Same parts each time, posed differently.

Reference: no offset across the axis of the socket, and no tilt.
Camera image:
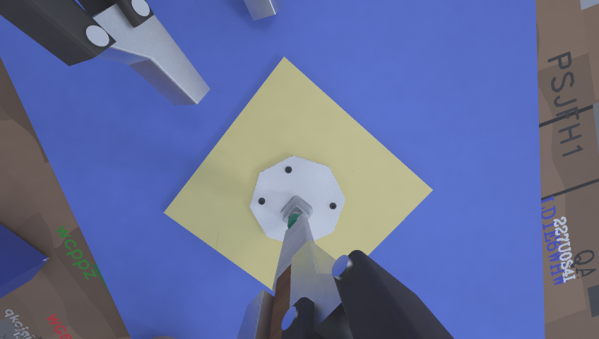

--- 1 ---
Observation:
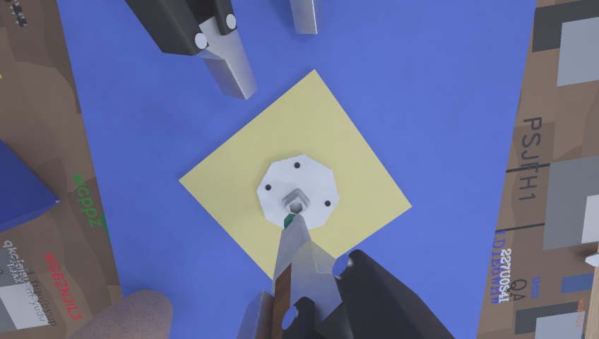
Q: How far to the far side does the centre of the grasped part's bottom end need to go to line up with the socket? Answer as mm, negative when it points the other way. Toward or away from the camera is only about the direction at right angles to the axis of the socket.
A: 2.9
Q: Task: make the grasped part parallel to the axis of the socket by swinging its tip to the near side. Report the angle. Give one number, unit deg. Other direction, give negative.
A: 1
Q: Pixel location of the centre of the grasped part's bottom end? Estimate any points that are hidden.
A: [292, 220]

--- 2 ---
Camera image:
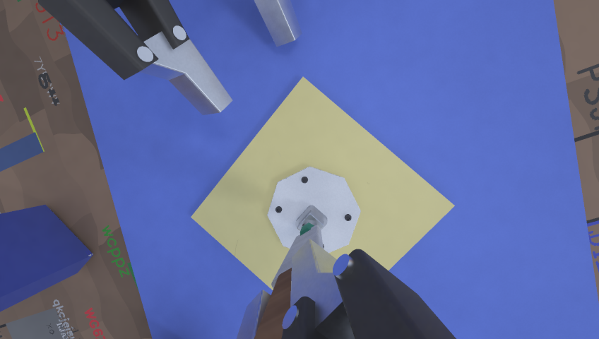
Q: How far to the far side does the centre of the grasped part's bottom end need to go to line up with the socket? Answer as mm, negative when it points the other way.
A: 0.0
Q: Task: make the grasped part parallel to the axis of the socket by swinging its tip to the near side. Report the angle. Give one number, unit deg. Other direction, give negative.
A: -1
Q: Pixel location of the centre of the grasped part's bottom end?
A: [309, 230]

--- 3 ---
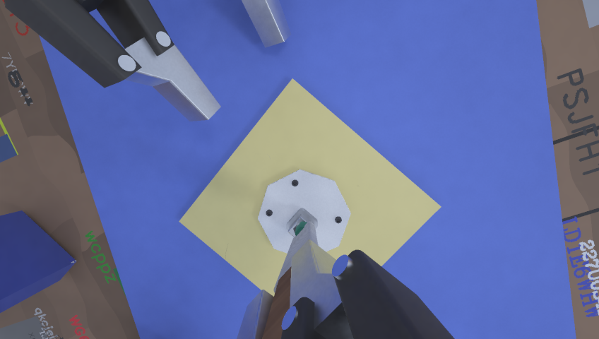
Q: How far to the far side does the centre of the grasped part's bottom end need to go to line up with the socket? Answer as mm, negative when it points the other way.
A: 3.6
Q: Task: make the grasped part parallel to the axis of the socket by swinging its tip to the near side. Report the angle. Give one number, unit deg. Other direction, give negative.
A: 0
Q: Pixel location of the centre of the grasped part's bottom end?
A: [304, 228]
